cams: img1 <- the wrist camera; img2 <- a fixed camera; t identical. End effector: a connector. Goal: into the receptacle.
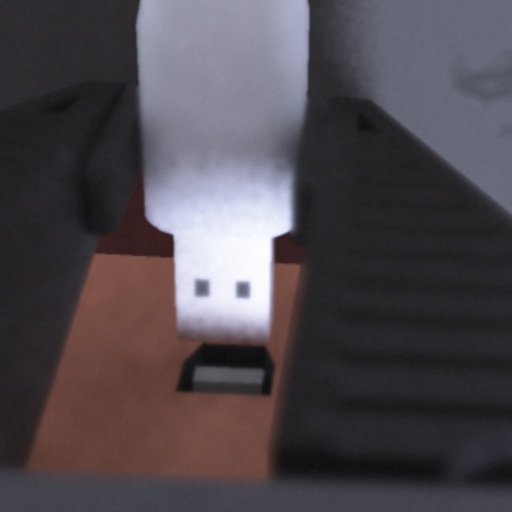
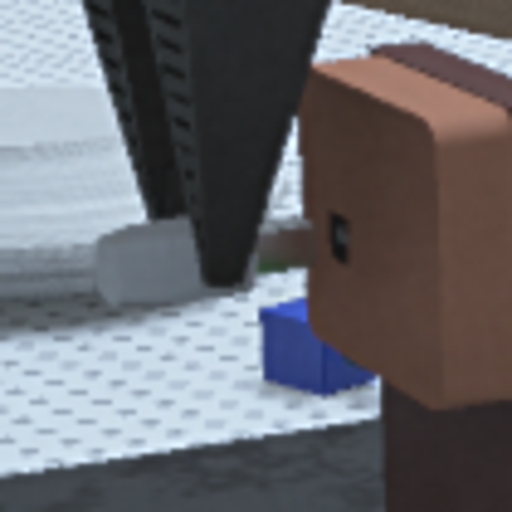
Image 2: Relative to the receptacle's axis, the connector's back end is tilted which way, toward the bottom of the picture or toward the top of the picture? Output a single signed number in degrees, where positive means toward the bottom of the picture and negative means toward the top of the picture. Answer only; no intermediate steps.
0.4

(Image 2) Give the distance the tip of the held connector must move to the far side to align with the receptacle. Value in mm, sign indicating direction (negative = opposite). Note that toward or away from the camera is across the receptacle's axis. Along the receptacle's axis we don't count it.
0

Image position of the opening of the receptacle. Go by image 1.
(228, 368)

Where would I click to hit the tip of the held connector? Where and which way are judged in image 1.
(228, 321)

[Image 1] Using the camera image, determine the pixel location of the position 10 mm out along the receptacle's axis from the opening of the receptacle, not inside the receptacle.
(229, 277)

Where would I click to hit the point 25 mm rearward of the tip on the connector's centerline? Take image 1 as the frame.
(226, 64)

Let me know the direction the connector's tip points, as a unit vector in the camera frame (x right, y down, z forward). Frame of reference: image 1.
[-0.08, 0.90, 0.44]

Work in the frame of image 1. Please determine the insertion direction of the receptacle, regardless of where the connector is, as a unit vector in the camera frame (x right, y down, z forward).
[-0.09, 0.89, 0.44]

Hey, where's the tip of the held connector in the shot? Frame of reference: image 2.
(308, 241)

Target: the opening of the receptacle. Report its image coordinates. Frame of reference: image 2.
(339, 238)

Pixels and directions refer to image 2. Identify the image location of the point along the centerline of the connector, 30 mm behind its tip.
(137, 267)

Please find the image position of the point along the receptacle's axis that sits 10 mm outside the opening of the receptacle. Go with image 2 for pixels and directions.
(283, 246)

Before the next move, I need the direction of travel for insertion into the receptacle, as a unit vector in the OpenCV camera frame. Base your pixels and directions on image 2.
[0.91, -0.21, 0.37]

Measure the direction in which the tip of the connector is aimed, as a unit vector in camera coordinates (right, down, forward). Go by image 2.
[0.90, -0.22, 0.37]

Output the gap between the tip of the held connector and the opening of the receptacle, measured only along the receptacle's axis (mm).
5 mm

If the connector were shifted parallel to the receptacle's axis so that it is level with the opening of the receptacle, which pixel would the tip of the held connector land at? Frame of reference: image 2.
(339, 237)

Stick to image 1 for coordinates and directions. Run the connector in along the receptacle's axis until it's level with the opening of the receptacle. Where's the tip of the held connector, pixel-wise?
(228, 369)
